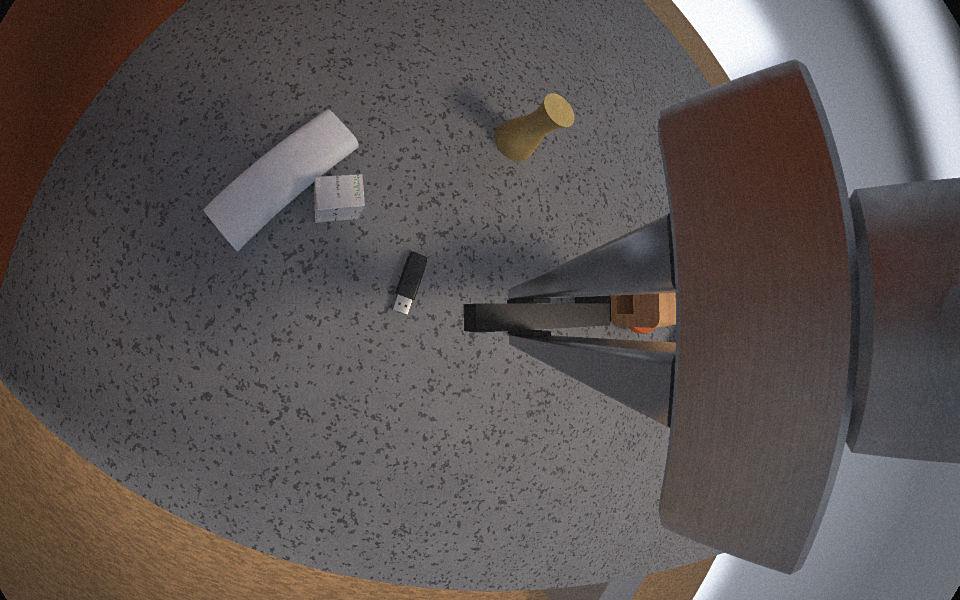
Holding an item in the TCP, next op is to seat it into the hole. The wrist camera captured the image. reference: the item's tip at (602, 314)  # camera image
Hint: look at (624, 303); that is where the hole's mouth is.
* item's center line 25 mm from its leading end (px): (575, 315)
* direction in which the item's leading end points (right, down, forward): [0.88, 0.00, 0.47]
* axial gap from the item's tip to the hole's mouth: 18.9 mm
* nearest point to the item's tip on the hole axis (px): (607, 304)
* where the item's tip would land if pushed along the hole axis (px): (619, 313)

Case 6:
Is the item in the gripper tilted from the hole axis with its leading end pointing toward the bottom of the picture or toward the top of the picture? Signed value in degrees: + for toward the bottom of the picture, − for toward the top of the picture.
1.3

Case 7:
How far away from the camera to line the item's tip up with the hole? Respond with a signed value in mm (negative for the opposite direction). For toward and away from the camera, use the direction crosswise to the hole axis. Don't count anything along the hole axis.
-5.1

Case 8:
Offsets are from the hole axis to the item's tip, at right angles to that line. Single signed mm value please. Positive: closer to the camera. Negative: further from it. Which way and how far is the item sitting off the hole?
-5.1

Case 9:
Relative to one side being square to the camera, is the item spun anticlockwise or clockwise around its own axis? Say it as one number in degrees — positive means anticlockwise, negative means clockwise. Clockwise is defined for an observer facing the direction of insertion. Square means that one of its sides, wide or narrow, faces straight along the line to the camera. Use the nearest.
-1.6
